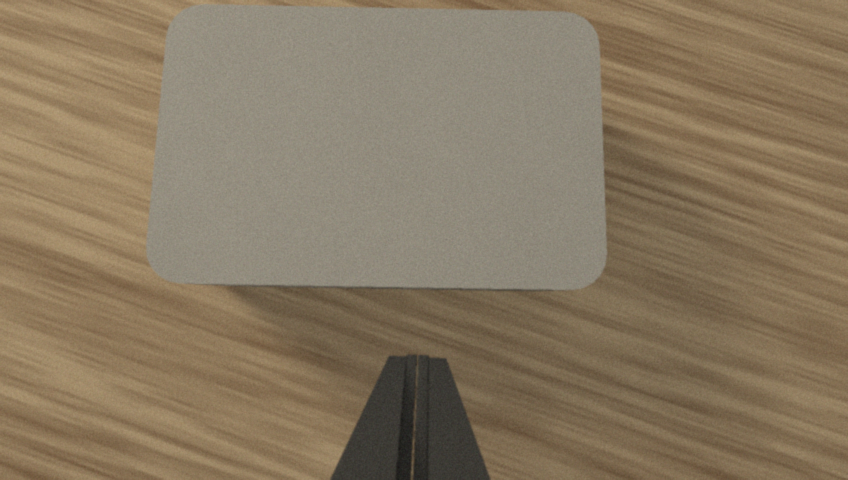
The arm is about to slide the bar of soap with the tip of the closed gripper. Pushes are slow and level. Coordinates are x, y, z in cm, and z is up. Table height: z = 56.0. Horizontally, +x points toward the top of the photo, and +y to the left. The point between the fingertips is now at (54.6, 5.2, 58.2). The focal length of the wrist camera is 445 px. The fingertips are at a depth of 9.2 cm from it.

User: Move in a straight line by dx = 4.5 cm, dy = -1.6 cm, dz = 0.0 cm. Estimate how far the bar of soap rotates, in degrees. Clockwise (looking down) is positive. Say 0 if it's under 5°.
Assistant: -28

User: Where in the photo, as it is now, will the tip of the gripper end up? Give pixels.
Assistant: (491, 162)
